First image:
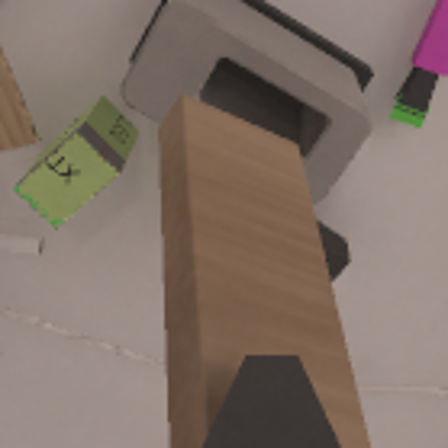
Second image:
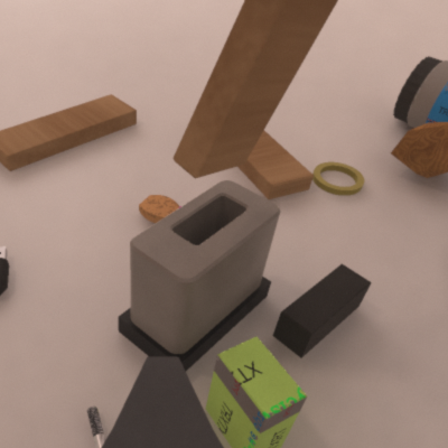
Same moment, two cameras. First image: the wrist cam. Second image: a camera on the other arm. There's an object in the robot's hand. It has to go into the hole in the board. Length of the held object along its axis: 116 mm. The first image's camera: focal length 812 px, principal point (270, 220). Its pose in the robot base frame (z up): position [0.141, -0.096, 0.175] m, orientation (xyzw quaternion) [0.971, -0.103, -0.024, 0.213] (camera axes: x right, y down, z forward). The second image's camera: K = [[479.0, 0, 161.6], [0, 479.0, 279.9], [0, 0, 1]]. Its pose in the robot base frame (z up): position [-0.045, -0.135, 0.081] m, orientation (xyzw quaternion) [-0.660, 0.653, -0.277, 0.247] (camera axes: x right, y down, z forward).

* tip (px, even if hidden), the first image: (229, 135)
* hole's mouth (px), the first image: (263, 110)
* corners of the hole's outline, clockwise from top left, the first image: (221, 55), (331, 120), (303, 161), (195, 99)
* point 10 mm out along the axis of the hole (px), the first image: (263, 120)
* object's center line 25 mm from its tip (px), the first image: (238, 199)
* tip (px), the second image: (209, 163)
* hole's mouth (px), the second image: (210, 217)
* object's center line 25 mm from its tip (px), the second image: (239, 105)
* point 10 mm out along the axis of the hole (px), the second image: (213, 199)
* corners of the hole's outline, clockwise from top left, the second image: (170, 228), (222, 192), (248, 207), (196, 245)
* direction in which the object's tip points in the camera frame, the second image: [-0.37, 0.68, 0.63]
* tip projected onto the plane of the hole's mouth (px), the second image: (200, 227)
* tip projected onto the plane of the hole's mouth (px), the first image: (235, 99)
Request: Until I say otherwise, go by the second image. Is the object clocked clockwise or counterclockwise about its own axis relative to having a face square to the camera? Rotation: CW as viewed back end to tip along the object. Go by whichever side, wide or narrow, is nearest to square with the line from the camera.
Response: clockwise
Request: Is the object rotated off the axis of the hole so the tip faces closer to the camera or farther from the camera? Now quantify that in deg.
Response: 6.5° closer
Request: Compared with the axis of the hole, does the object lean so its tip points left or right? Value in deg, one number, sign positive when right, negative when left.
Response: -18.4
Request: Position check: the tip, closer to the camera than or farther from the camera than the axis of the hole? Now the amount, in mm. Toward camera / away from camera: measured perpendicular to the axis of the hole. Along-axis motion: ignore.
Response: 8 mm closer
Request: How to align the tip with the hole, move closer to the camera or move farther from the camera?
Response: farther
